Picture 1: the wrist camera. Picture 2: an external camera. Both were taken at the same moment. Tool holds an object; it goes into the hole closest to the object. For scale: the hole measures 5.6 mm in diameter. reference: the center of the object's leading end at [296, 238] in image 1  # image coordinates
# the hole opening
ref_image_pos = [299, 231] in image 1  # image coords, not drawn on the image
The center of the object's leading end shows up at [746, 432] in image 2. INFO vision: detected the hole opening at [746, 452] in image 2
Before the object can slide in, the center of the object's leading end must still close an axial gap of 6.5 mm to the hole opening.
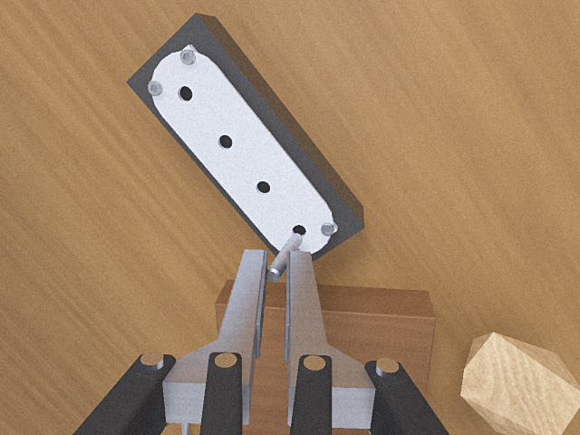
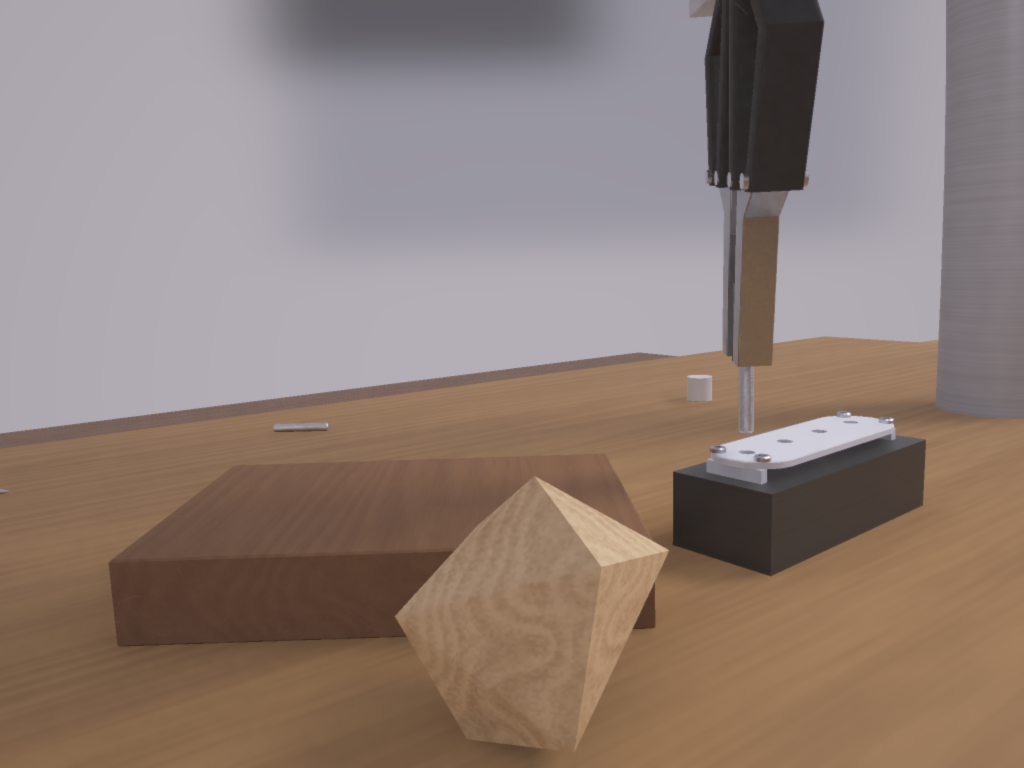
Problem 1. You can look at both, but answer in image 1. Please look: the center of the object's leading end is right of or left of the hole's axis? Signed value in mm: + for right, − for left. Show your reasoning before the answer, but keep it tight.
Tip at [296, 238], hole at [299, 231]
Gap along the axis ≈ 6.5 mm
Pushed straight in, it lands at [298, 231]
Its miss has a component of 0.3 px left
Scale that way ≈ 2.55 px/mm
Offset = 0.3 / 2.55 = 0.1 mm
So: -0.1
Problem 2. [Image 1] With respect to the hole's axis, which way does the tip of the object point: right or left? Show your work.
Tip at [296, 238]
30 mm back along its center line: [274, 273]
If it were straight, that would be at [286, 276]
The difference has a component of 12.6 px left
At about 3.14 px/mm, that's 12.6 / 3.14 = 4.0 mm
Its tail end leans asin(4.0 / 30) = 8° that way, so its tip points right
So: Right
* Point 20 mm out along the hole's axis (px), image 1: [293, 253]
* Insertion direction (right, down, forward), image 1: [0.13, -0.36, 0.92]
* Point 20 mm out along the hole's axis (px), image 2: [747, 392]
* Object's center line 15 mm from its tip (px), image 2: [746, 387]
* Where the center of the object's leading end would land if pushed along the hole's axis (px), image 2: [746, 452]
